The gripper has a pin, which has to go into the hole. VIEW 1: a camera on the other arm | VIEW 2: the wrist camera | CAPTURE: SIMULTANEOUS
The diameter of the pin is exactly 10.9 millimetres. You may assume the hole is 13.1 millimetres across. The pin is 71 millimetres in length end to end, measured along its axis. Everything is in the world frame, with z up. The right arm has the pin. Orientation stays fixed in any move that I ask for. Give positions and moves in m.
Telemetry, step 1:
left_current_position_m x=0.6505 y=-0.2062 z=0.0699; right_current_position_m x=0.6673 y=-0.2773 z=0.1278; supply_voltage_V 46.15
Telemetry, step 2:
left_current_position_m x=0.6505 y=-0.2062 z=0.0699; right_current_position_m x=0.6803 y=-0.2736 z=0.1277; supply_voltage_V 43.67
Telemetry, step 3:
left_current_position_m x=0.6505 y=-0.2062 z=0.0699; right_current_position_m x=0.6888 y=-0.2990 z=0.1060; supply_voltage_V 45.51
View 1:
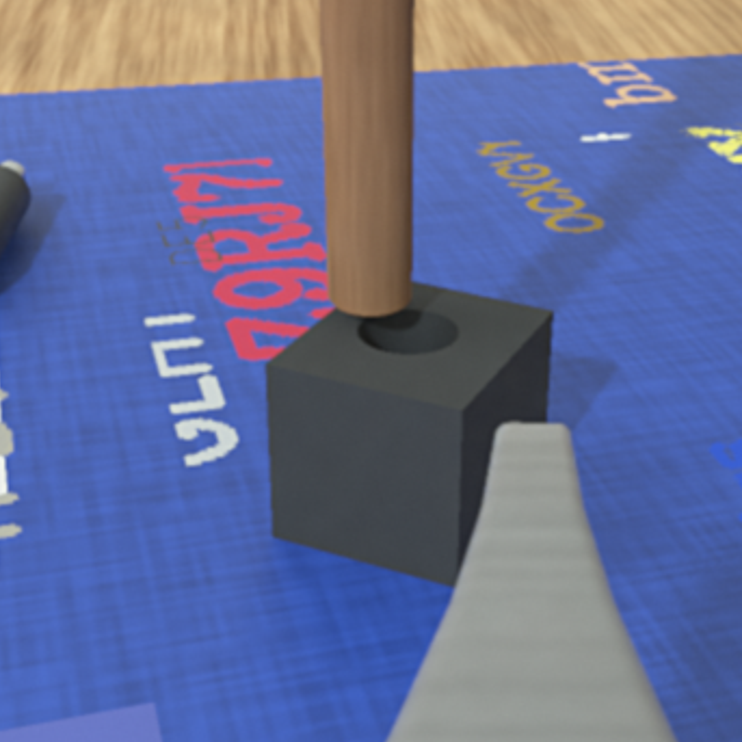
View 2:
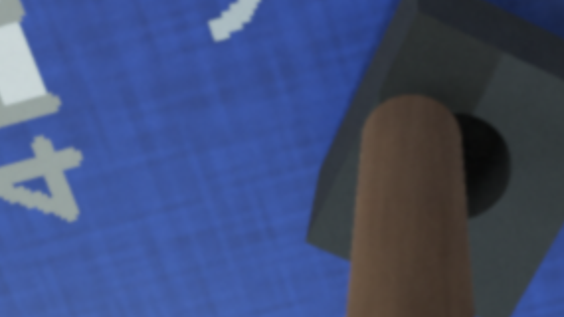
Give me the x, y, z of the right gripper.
x=0.6888 y=-0.2990 z=0.1060
